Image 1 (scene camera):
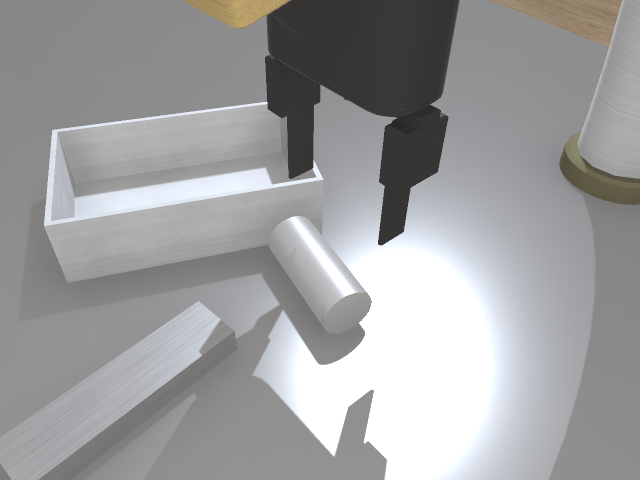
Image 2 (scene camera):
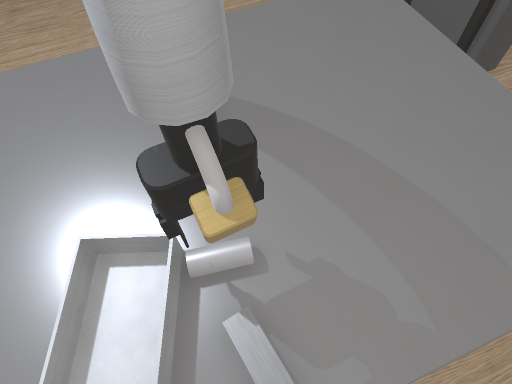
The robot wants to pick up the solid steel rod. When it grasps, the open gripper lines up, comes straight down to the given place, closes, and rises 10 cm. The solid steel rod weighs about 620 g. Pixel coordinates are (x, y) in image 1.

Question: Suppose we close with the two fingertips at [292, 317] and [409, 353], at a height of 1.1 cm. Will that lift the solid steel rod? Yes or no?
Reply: No
